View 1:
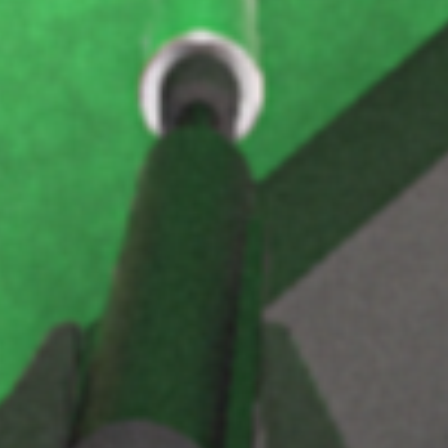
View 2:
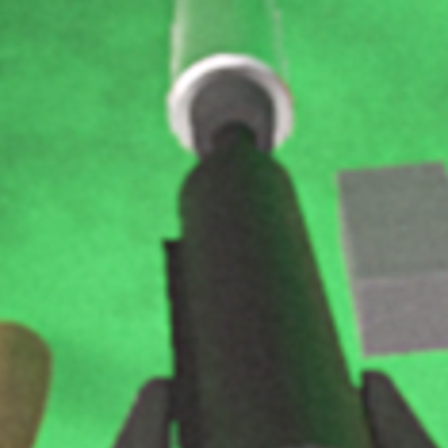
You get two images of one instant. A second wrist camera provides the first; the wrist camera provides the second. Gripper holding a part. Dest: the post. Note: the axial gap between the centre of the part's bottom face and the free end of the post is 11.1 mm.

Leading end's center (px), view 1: (196, 184)
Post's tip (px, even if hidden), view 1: (197, 141)
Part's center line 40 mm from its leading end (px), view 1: (159, 394)
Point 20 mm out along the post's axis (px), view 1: (194, 221)
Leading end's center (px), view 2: (236, 199)
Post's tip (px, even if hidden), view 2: (234, 159)
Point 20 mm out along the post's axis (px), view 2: (238, 237)
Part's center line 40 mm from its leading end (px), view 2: (277, 403)
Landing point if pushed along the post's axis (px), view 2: (234, 158)
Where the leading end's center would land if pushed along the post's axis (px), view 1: (197, 142)

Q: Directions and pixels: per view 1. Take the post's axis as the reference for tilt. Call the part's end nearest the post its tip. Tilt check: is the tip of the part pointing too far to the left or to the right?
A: right

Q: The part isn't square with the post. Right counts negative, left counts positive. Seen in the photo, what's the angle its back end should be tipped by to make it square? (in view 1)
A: -4°

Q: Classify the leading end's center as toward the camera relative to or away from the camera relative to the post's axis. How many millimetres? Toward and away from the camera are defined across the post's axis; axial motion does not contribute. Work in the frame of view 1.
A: 0 mm
